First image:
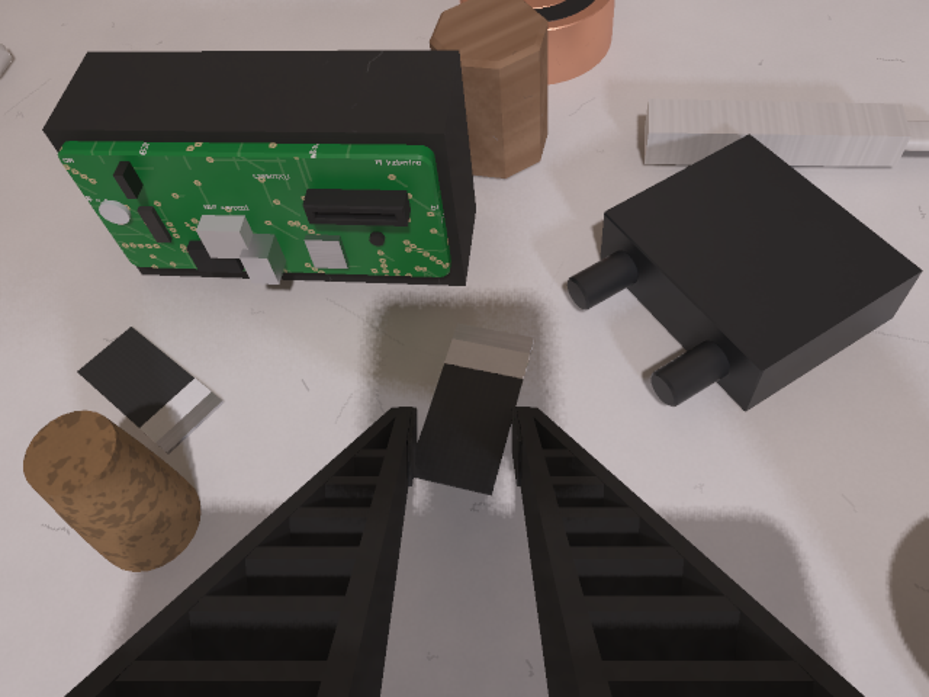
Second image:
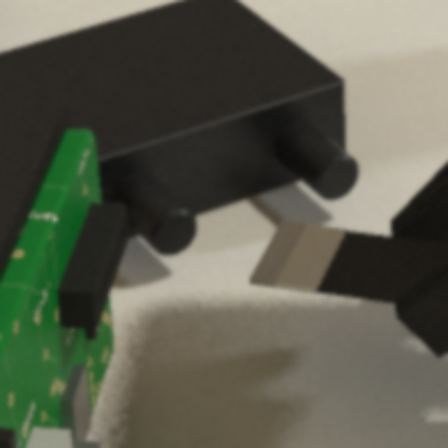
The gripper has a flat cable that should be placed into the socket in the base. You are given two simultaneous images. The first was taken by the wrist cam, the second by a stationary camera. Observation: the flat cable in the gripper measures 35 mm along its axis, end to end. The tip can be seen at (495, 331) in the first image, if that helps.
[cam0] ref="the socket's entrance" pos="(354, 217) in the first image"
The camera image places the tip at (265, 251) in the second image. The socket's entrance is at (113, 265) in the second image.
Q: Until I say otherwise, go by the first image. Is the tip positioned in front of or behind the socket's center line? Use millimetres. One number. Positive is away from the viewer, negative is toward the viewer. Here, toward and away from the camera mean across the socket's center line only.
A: 9.4

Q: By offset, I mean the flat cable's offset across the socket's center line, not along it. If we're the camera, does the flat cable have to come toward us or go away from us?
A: toward us
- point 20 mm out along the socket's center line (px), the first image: (335, 295)
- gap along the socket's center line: 15.6 mm

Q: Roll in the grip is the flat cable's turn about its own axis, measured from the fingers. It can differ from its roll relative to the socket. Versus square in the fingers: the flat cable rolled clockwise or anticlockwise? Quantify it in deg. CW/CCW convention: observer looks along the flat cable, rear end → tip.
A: 4° anticlockwise
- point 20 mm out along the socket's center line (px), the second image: (264, 272)
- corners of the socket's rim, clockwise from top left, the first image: (313, 213), (395, 215), (396, 221), (315, 219)
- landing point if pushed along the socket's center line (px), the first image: (501, 272)
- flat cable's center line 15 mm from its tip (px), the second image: (365, 265)
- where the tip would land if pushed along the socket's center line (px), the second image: (161, 246)

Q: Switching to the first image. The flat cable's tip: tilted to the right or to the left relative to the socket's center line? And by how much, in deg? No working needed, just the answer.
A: 9° right

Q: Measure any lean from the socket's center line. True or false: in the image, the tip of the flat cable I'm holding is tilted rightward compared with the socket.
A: True
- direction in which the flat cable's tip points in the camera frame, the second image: [-0.94, -0.11, 0.33]

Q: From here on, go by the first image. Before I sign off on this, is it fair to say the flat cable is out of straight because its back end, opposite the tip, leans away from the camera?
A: Yes

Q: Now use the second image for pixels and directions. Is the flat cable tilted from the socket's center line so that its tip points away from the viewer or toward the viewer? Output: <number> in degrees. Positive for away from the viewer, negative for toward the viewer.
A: 8

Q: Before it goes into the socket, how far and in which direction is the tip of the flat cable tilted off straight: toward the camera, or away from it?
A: 8° away from the camera
